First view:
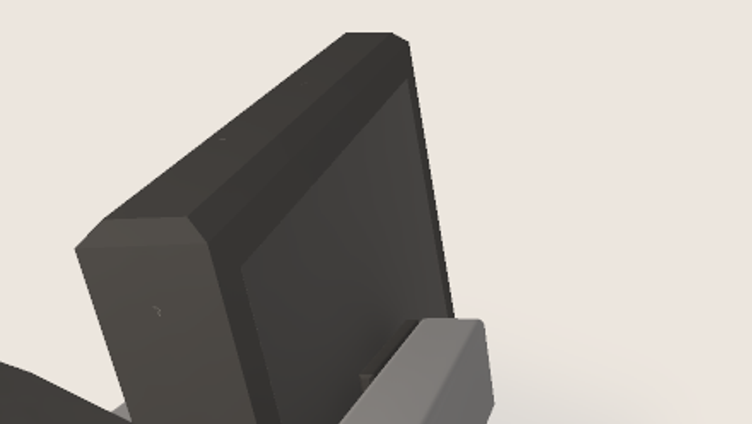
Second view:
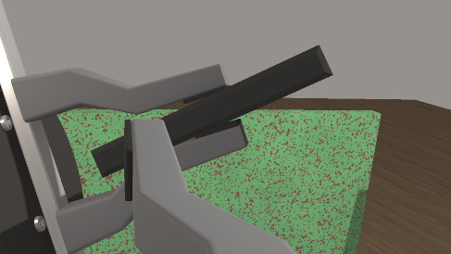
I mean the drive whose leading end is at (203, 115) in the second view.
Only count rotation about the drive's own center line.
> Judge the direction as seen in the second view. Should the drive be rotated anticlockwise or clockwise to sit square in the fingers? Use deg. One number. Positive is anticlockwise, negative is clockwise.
-7
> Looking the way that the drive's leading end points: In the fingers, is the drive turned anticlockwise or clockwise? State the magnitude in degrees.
Clockwise, 7°
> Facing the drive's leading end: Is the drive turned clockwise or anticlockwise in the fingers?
Anticlockwise
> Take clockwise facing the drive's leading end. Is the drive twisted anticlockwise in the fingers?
Yes
